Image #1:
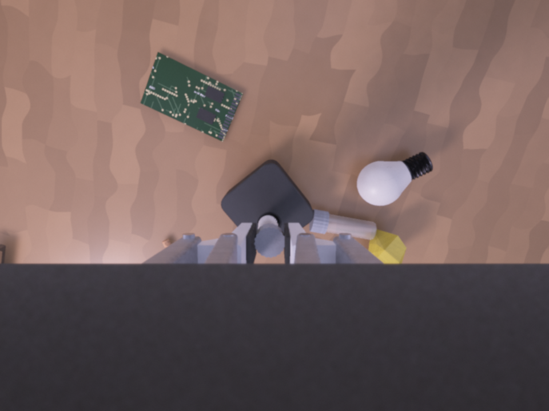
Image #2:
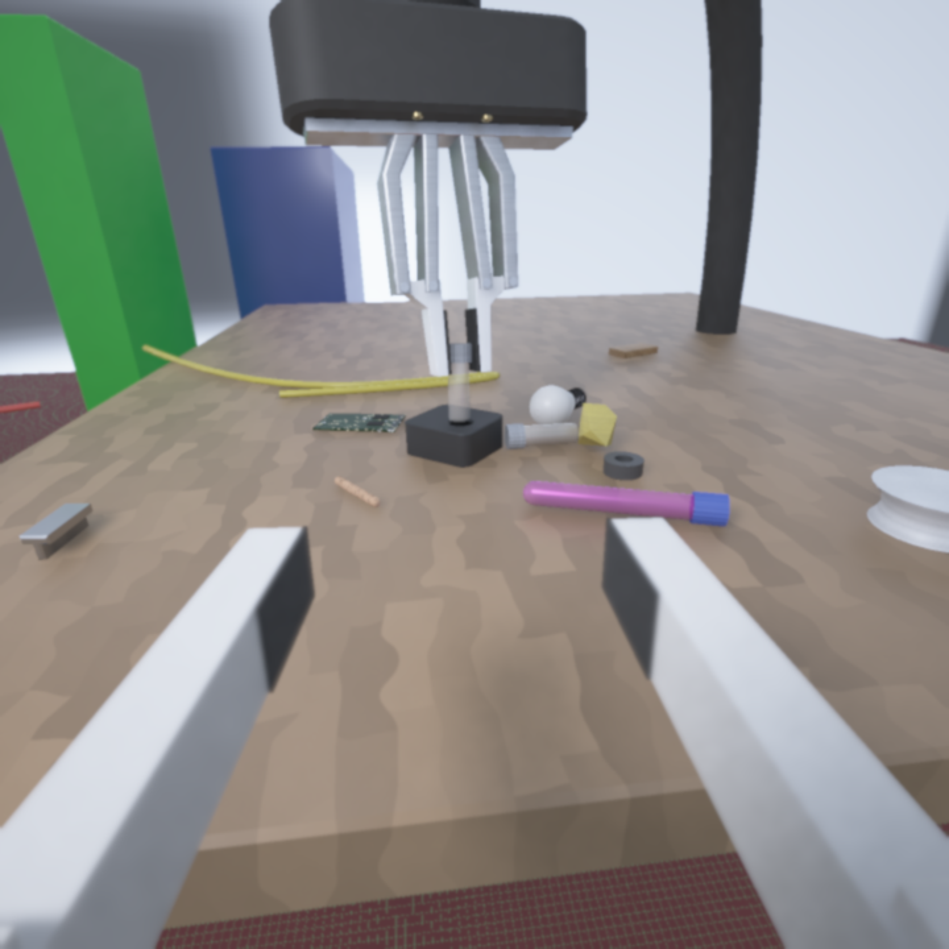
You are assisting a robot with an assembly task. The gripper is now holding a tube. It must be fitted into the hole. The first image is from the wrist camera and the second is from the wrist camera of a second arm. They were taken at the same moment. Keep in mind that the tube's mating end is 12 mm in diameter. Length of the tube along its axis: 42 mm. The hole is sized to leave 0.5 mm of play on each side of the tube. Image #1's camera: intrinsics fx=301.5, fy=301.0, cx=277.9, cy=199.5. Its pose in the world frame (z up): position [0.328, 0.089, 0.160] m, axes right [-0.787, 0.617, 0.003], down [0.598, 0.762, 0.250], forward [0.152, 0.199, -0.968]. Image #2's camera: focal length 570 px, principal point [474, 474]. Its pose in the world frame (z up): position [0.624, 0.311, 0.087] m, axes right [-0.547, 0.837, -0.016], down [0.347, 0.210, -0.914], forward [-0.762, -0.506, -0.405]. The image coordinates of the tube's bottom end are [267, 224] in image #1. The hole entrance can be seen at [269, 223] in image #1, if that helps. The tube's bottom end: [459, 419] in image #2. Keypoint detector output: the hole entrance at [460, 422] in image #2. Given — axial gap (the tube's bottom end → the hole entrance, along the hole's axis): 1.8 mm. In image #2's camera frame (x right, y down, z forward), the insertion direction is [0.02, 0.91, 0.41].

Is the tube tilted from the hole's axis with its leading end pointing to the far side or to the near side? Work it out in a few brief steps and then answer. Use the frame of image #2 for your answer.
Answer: If it were straight, the tube would be seen about 72° from end-on
It's seen about 80° from end-on
Its rear end leans 80 - 72 = 8° to the far side, so its leading end points to the near side
So: Near side

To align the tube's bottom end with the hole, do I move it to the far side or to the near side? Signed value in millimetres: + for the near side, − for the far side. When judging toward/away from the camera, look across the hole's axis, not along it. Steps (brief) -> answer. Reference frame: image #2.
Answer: Image #2: leading end at [459, 419], hole at [460, 422]
Image #1: leading end at [267, 224], hole at [269, 223]
Let g be the gap along the axis, d the offset away from image #2's camera, and s the offset to the right in image #2
s ≈ -0.9 mm
In image #2 it looks 1.6 mm out along the axis: 0.95 g + 0.32 d = 1.6
In image #1 it looks 0.8 mm out along the axis: 0.33 g - 0.92 d + 0.2 s = 0.8
Solving: g = 1.8 mm, d = -0.4 mm
So: -0.4
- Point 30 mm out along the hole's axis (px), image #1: [268, 242]
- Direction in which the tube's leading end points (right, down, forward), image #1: [-0.06, -0.12, 0.99]
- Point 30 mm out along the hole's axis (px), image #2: [459, 370]
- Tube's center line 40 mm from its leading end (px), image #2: [458, 347]
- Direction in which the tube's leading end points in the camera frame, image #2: [0.00, 0.96, 0.27]
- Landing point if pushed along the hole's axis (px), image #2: [459, 422]
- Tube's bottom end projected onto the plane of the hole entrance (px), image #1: [268, 223]
